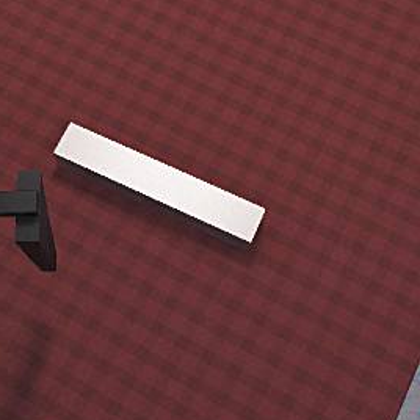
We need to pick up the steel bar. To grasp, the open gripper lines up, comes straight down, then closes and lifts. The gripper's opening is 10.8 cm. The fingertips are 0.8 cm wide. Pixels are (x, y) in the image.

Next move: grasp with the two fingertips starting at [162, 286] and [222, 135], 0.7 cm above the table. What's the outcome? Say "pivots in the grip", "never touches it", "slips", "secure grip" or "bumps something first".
secure grip
